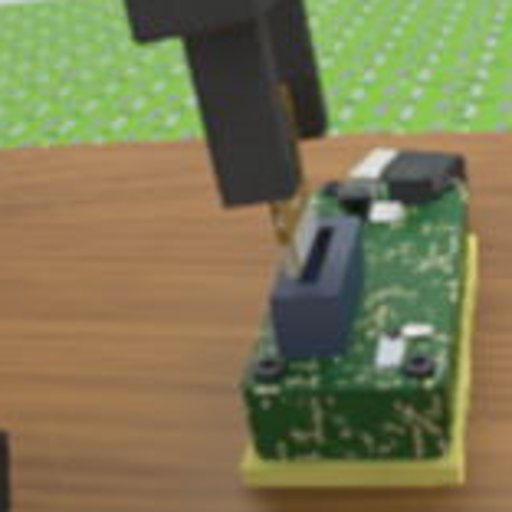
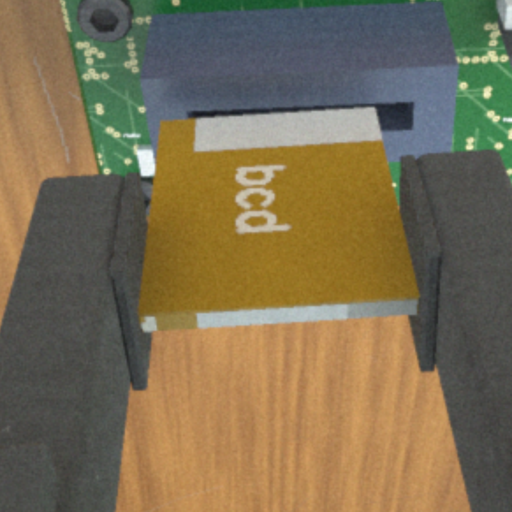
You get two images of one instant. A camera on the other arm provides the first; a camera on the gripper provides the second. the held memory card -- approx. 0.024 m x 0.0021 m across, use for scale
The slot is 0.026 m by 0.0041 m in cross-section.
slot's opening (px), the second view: (300, 120)
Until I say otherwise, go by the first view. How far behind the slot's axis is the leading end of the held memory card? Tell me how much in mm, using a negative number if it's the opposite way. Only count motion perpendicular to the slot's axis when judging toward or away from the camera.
-3.2
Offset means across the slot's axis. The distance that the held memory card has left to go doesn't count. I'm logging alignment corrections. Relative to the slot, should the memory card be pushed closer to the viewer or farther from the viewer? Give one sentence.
It should be pushed farther from the viewer.
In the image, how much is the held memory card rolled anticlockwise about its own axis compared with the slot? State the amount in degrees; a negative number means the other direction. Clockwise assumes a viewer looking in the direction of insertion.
0.0
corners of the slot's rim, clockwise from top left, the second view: (186, 111), (414, 101), (412, 130), (190, 139)
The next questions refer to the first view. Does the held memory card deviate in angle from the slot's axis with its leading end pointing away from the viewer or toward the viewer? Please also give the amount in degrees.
toward, 3.4°
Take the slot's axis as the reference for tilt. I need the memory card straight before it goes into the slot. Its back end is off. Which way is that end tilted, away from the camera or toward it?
Away from the camera.
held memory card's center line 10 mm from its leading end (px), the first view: (292, 206)
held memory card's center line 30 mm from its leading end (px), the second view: (278, 300)
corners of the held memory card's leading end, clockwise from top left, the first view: (308, 229), (318, 227), (297, 277), (287, 279)
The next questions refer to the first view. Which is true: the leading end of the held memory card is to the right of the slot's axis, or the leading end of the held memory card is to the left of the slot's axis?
left
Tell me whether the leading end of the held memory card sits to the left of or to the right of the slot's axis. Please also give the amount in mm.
left, 2.7 mm
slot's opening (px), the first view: (317, 254)
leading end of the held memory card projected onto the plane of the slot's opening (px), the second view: (268, 108)
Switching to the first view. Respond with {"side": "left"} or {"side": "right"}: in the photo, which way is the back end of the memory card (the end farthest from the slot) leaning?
{"side": "left"}
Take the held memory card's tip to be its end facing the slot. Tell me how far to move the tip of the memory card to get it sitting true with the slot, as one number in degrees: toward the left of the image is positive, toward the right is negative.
5.3°
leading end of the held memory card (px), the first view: (303, 252)
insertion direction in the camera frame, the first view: [0.06, 0.86, 0.50]
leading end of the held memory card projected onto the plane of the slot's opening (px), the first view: (304, 262)
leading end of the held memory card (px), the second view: (268, 121)
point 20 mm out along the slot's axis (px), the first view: (305, 163)
